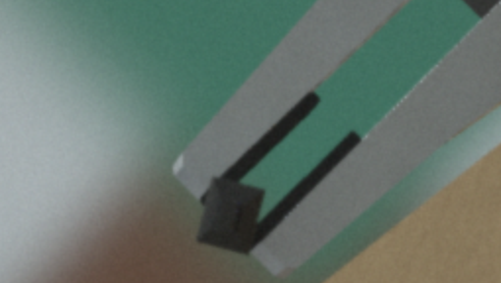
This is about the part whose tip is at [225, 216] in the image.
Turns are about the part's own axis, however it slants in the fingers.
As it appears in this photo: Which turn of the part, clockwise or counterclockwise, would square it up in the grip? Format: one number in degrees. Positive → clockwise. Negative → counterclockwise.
31
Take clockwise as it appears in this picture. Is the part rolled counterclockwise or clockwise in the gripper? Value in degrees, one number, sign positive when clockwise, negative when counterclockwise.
-31
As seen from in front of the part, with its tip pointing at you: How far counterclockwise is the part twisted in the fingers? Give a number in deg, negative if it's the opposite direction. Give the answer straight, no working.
31
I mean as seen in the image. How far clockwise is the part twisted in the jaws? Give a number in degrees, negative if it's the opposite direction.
-31
